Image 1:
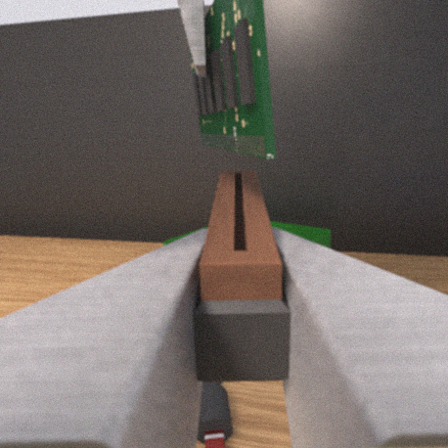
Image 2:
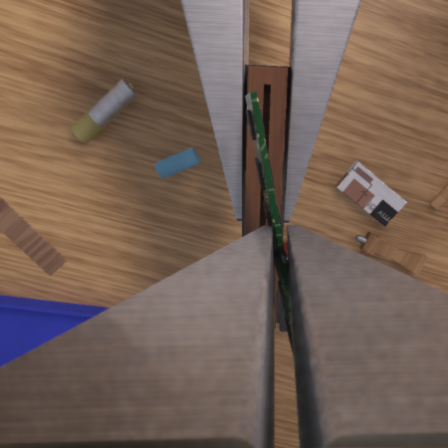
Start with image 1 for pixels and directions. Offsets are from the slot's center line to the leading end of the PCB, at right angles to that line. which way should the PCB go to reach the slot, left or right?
right
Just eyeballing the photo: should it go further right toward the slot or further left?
It should go further right.
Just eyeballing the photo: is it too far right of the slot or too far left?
It's too far left.
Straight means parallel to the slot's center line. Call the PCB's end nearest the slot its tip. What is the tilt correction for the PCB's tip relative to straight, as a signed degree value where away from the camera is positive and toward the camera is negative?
+2.2°
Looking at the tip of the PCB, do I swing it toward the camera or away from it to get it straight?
Away
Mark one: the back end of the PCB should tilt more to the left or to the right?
right
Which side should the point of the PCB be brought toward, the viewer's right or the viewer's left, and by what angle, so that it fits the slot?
The viewer's left, 5.3°
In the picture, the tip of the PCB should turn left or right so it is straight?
left
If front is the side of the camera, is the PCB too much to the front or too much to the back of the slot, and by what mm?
Too much to the back, 3.4 mm.
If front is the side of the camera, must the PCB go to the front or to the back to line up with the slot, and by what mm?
To the front, 3.4 mm.
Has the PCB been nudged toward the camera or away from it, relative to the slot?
Away from it
